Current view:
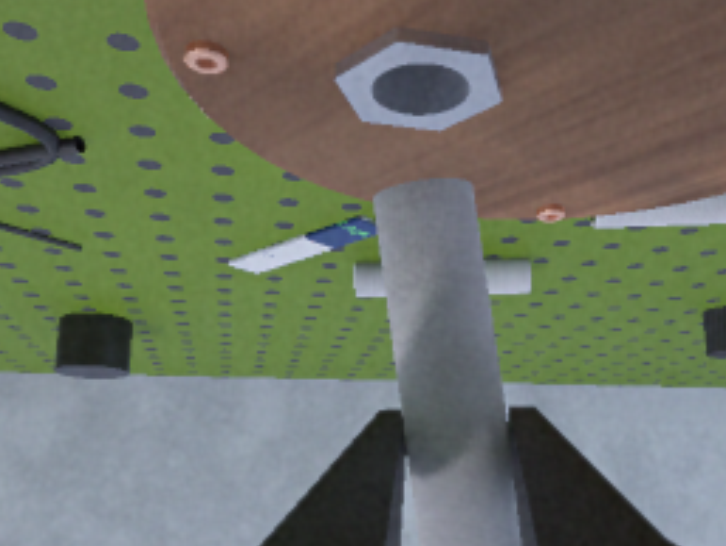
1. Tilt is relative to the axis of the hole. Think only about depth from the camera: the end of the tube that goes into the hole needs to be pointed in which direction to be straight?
Away from the camera

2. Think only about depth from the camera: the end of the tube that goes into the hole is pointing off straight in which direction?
Toward the camera

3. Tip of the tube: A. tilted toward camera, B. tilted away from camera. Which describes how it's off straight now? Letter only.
A

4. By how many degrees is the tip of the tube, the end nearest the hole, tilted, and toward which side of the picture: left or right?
7° to the left

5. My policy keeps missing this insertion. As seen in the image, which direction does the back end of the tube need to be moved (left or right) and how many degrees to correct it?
Left, 7 degrees
